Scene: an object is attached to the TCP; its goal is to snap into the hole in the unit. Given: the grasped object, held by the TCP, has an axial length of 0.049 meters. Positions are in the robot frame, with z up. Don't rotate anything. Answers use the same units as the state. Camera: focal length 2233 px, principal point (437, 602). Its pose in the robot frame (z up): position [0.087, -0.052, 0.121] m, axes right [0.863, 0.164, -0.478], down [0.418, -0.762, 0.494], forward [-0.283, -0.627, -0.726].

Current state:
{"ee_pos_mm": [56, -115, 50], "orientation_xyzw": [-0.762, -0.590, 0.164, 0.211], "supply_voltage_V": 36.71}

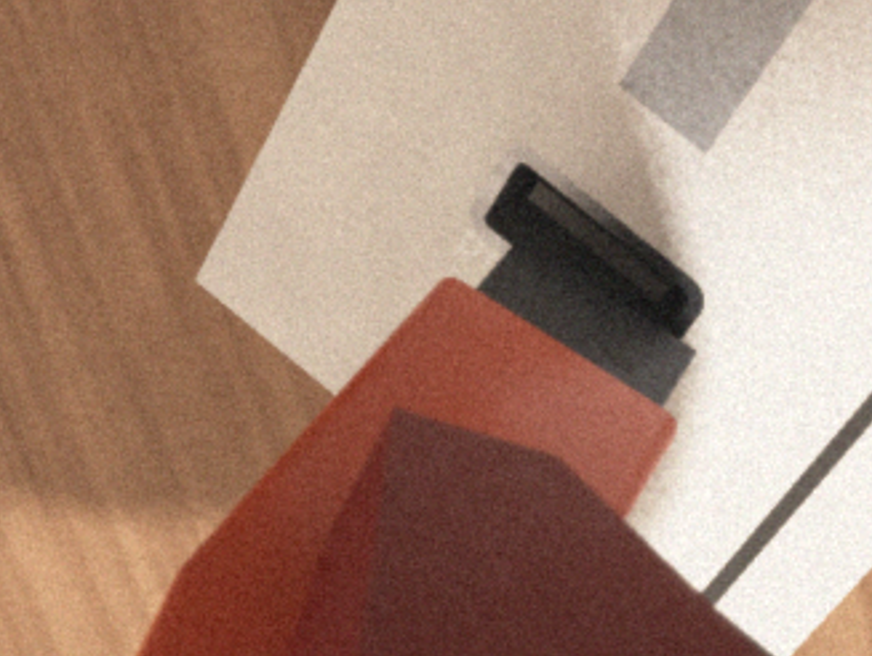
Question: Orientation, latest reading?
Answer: [-0.762, -0.590, 0.164, 0.211]
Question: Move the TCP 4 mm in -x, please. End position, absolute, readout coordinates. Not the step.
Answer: [52, -115, 50]
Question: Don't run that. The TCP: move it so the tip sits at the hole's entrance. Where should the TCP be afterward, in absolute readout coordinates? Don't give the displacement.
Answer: [54, -113, 48]
